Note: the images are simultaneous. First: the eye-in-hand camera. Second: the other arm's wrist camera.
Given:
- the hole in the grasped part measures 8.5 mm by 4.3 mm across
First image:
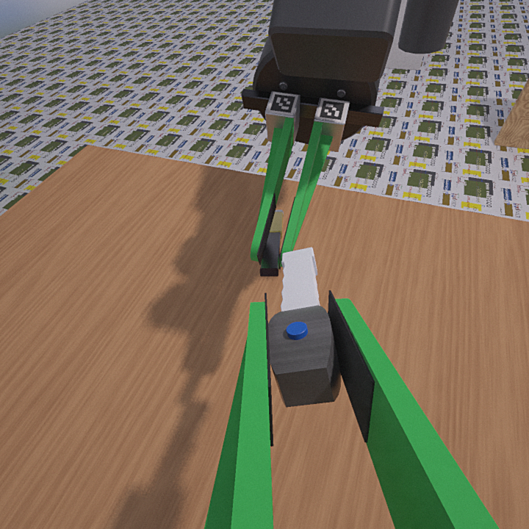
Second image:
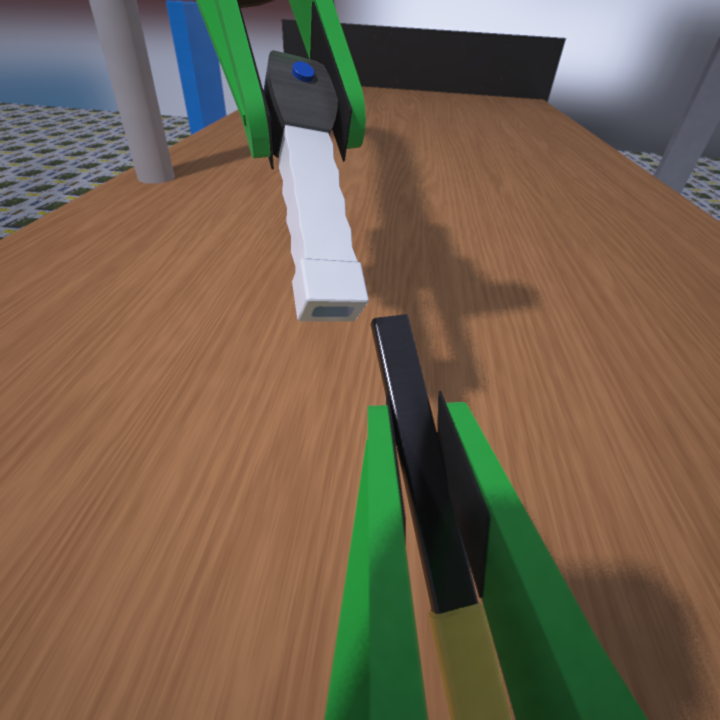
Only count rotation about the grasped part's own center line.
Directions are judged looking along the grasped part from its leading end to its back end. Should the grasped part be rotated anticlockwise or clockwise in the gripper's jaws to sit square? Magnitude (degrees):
Anticlockwise, 13°
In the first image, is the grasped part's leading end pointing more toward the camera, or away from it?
Away
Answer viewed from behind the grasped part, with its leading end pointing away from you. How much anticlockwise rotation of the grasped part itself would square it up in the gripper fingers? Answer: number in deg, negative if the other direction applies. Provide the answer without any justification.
-13
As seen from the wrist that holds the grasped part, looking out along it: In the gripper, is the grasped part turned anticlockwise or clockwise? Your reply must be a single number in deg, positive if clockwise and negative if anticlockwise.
-13
